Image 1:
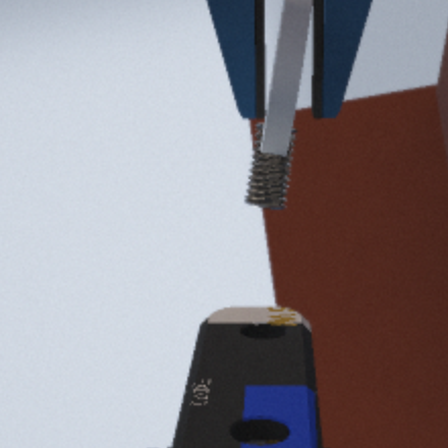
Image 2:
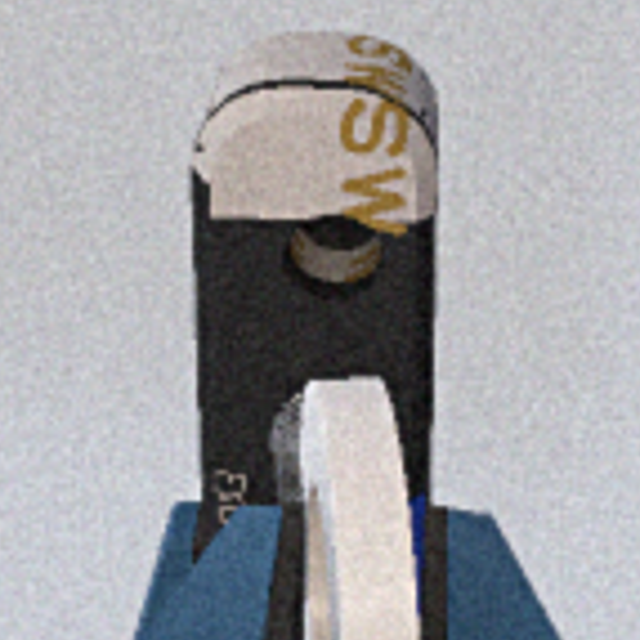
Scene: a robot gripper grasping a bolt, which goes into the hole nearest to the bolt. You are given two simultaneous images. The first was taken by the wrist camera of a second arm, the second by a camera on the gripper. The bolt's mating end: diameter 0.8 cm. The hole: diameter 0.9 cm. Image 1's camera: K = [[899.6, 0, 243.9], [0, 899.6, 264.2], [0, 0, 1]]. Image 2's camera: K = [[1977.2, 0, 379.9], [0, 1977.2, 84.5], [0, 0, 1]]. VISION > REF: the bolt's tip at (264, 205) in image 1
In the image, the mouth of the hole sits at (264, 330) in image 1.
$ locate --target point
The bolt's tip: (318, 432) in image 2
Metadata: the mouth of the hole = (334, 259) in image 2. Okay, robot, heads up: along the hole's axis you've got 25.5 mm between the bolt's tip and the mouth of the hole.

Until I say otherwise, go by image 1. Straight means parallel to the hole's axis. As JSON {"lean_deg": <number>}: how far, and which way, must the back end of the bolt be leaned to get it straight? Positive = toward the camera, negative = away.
{"lean_deg": 4}
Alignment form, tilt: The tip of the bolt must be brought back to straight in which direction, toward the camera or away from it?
The tip must be brought back 4° away from the camera.
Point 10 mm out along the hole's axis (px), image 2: (328, 312)
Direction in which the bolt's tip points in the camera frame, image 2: [-0.13, -0.31, 0.94]
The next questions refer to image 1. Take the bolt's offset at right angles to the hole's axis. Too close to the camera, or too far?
Too close.
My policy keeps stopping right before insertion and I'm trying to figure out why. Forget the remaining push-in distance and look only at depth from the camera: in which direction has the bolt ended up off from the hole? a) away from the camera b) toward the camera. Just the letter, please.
b
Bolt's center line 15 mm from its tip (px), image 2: (338, 529)
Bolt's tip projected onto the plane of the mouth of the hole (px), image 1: (265, 334)
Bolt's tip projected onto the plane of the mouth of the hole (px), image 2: (336, 281)
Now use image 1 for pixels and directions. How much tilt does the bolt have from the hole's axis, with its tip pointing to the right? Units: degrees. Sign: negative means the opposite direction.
-9
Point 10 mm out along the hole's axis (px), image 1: (264, 281)
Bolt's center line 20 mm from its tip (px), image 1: (281, 96)
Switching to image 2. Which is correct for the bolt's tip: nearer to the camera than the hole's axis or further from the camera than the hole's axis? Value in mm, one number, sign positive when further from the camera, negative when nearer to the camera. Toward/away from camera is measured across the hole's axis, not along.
2
